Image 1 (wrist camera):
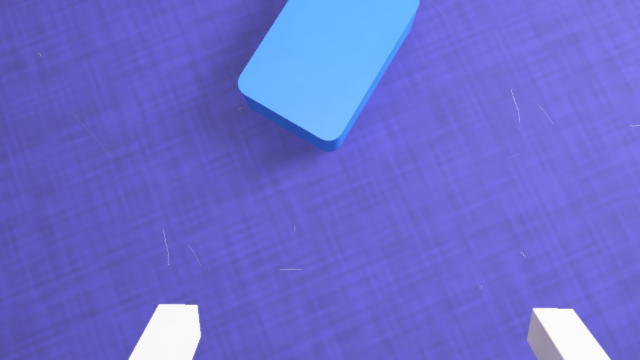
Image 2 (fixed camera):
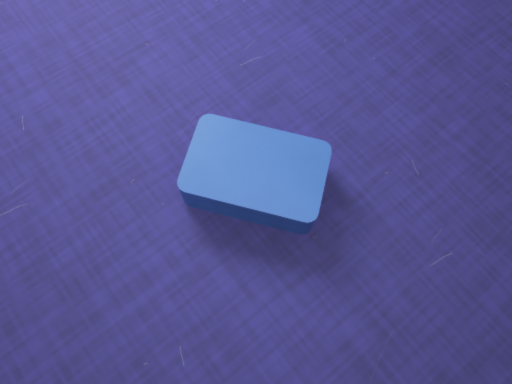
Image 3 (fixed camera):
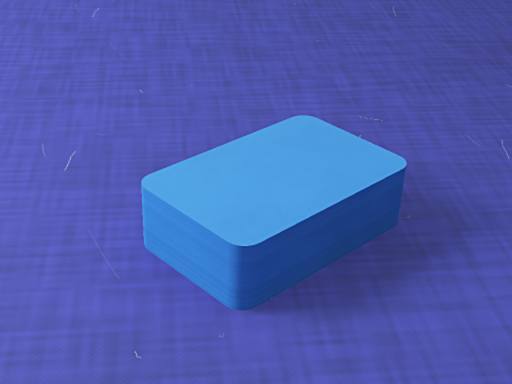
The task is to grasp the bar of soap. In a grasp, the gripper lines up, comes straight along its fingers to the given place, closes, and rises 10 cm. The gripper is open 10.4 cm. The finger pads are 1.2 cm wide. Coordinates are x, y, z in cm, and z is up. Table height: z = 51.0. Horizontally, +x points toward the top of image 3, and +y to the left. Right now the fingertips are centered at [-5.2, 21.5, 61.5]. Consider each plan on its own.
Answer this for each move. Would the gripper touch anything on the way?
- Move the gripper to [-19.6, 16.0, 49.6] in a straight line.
Yes.
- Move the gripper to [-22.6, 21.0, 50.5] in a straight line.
Yes.
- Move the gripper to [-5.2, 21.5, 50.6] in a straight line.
Yes.
